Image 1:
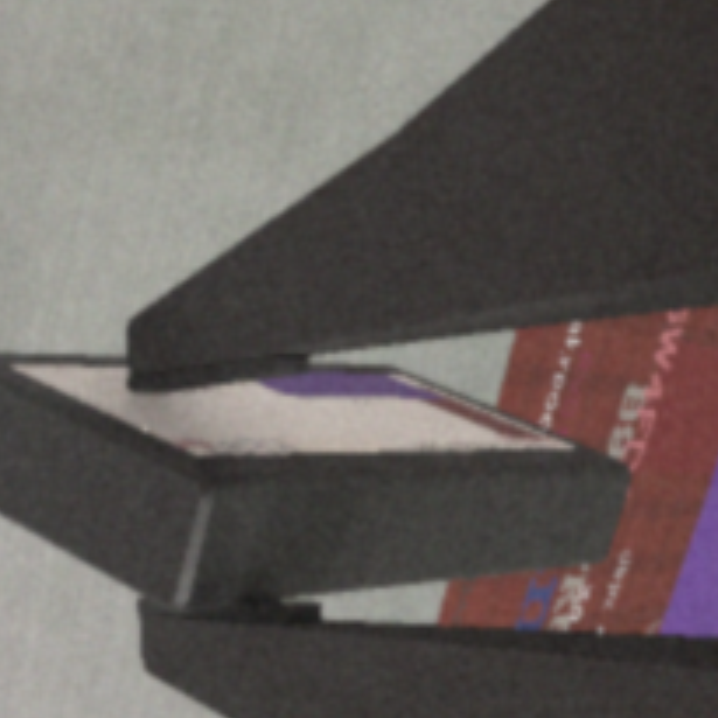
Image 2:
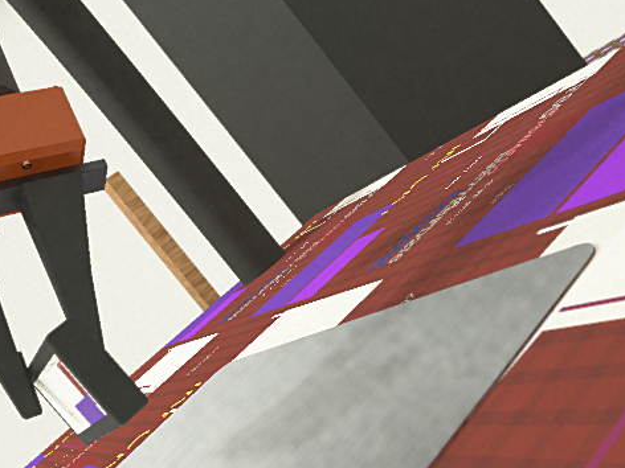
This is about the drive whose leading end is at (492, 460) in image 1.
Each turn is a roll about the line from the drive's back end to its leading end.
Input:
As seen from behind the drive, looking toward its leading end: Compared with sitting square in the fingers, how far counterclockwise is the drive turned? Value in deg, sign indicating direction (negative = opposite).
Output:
-22
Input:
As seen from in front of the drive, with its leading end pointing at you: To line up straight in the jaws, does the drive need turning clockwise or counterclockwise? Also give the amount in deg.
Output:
22° clockwise
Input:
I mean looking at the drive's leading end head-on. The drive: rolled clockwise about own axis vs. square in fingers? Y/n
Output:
No
